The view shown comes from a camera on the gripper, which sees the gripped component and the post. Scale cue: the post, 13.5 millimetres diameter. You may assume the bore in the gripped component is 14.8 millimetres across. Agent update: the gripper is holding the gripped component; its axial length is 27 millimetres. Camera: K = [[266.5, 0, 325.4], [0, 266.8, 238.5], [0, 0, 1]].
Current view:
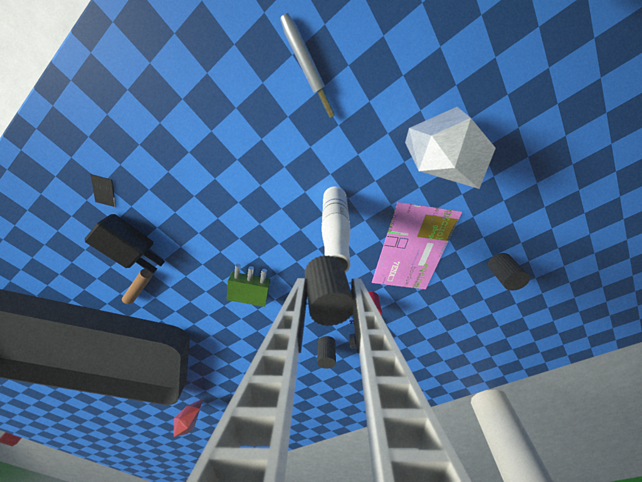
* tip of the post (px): (337,265)
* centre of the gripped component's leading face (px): (324,271)
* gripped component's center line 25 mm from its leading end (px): (331,306)
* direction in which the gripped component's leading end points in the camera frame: [-0.14, -0.52, 0.84]
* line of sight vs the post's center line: 38°
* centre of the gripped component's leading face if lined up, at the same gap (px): (337,267)
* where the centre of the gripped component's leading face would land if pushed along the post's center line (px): (324,269)
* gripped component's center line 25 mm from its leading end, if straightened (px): (323,307)
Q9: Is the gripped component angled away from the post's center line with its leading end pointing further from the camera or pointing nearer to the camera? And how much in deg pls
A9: 0°
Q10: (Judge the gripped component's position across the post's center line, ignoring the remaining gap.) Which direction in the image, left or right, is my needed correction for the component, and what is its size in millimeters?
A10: Right, 6.9 mm
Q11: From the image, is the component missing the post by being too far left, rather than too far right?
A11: Yes
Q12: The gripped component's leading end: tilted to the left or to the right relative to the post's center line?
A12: left
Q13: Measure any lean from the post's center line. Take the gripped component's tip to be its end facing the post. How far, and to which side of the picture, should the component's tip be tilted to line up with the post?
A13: 9° to the right
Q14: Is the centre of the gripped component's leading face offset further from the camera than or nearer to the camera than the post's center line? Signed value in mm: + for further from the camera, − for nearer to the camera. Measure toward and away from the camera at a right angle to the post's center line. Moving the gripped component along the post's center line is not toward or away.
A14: 2.5
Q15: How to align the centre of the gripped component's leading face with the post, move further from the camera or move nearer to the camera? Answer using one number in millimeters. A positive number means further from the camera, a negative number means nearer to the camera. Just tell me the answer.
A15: -2.5
